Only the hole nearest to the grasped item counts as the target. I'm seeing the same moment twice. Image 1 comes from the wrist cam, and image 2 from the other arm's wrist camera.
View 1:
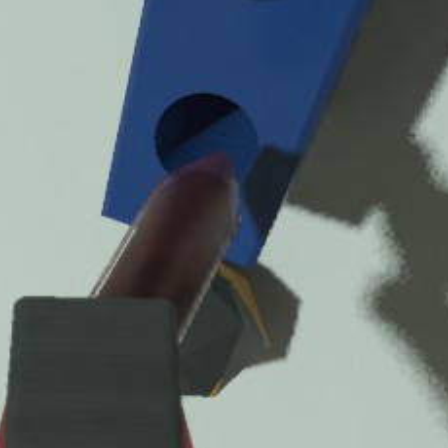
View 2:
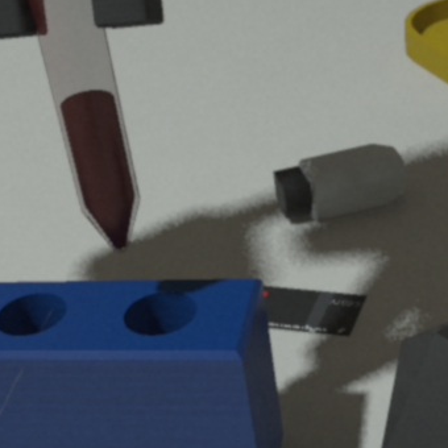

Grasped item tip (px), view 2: (121, 249)
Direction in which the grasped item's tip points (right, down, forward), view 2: [0.12, 0.77, 0.63]

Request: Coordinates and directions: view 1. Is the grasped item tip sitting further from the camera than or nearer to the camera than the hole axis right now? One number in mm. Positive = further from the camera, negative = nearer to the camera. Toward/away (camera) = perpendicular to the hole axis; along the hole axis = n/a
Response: -7

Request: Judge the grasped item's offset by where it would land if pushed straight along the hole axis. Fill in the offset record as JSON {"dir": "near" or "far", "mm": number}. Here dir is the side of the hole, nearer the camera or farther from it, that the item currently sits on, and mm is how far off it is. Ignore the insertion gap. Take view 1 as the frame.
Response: {"dir": "near", "mm": 7}
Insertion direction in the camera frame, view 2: [0.12, 0.77, 0.63]

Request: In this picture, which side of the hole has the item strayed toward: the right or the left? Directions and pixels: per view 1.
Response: It has strayed toward the right.

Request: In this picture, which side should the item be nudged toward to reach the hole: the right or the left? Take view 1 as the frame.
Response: It should be nudged toward the left.
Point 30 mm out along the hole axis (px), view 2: (131, 178)
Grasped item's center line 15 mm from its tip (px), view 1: (181, 234)
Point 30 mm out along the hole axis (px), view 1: (128, 278)
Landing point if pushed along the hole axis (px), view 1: (249, 110)
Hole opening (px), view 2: (160, 313)
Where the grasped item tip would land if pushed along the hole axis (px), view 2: (132, 300)
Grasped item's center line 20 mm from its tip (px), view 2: (100, 157)
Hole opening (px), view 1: (204, 144)
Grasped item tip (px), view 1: (221, 162)
